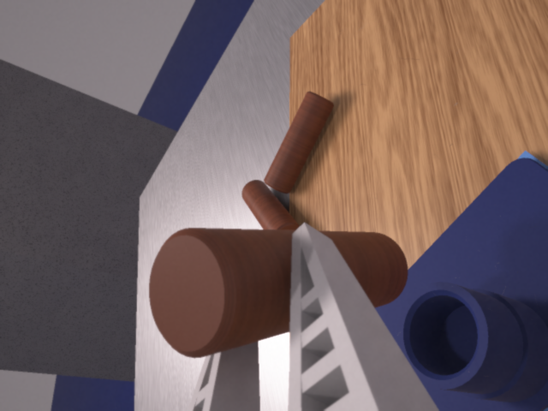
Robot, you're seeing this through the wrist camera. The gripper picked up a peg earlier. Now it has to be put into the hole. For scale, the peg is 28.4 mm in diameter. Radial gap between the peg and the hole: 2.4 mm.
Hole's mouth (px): [438, 333]
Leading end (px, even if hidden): [374, 268]
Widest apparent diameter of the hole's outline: 80 px
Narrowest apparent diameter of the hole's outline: 68 px
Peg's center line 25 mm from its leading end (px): [342, 272]
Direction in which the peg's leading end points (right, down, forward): [0.62, 0.06, 0.78]
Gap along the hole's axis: 42.2 mm
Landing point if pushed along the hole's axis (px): [440, 289]
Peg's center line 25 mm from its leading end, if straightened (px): [326, 253]
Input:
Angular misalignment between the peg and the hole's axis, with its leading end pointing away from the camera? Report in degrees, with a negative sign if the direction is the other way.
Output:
+20
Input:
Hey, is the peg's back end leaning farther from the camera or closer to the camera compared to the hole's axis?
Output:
Closer
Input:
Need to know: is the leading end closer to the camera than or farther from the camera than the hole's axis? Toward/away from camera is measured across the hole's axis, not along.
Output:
Farther
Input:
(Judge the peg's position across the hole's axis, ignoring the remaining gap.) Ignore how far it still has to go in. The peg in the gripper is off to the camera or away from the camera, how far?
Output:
Away from the camera, 3.3 mm.
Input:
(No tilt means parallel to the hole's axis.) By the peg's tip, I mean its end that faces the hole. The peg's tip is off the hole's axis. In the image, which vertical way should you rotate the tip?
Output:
Down
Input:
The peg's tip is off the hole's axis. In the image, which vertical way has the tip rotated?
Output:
Up
